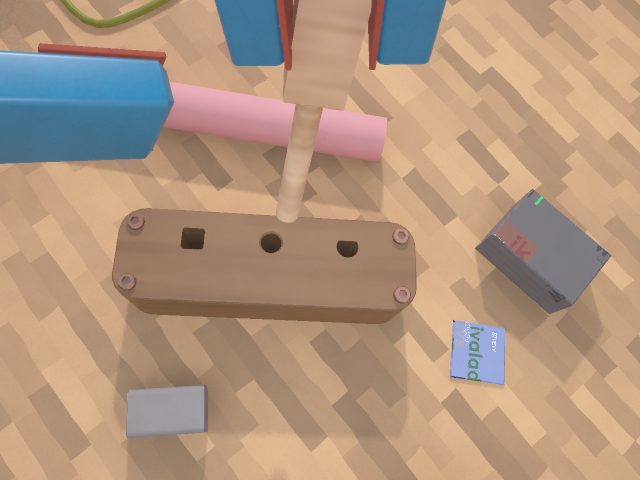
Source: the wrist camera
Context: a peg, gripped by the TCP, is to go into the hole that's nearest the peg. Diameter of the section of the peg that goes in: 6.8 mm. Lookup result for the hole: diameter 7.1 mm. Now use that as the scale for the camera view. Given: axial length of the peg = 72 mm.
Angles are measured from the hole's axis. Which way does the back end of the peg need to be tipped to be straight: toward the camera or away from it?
The back end needs to be tipped toward the camera.
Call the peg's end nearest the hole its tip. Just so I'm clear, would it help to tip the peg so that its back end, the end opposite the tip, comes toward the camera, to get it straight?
Yes
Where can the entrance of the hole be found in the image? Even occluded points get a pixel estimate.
(271, 242)
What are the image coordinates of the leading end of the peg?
(286, 214)
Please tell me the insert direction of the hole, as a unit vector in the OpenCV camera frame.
[-0.09, 0.31, 0.95]
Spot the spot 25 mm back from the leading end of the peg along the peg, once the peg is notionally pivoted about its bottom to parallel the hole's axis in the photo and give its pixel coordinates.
(290, 178)
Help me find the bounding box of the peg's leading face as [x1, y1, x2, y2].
[275, 205, 297, 222]
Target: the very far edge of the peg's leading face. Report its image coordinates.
(286, 205)
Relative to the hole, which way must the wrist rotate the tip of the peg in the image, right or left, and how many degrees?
Right, 5 degrees
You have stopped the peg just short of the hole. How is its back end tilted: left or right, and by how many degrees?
Right, 5°
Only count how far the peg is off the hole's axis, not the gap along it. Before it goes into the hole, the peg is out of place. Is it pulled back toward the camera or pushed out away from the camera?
Pushed out
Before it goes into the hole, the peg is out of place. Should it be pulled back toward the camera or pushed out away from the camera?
Pulled back
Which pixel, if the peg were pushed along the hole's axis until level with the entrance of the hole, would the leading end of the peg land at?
(284, 240)
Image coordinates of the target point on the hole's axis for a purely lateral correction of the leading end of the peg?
(271, 216)
